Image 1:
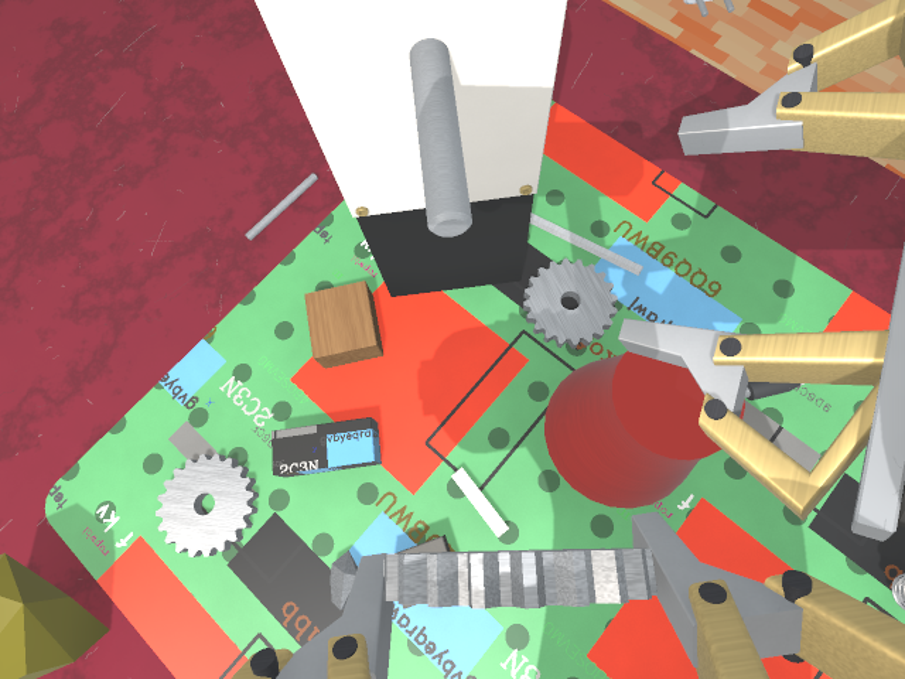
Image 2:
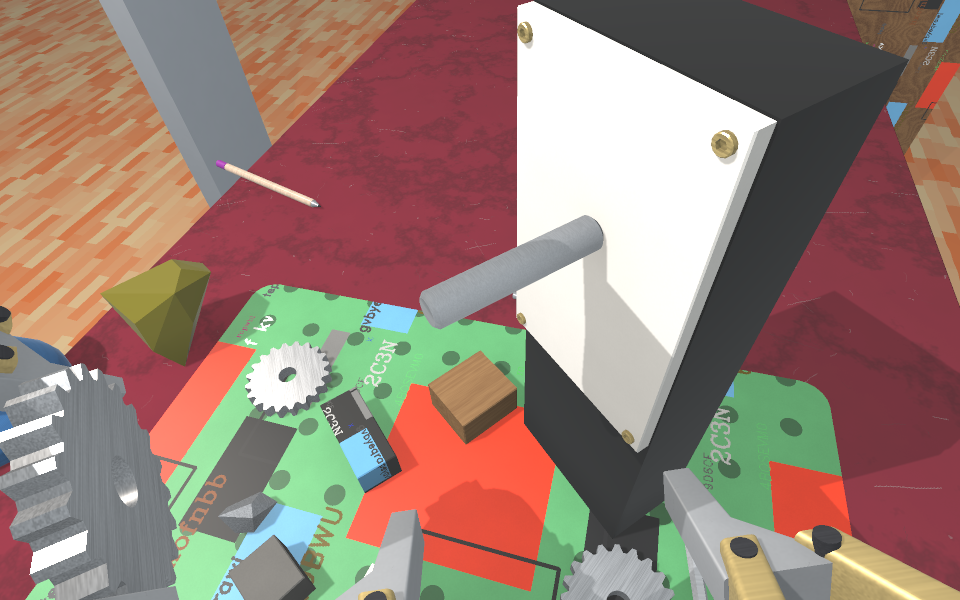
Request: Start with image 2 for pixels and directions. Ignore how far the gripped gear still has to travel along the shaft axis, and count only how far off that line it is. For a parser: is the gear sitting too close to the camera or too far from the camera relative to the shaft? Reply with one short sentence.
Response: It is too close to the camera.
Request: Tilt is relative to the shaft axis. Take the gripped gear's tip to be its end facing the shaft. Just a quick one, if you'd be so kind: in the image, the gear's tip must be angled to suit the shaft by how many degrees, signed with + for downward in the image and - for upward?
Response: -6°
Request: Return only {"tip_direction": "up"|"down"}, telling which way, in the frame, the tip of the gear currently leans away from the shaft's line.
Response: {"tip_direction": "down"}
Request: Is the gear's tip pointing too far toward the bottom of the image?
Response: Yes
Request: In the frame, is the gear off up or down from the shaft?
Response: down
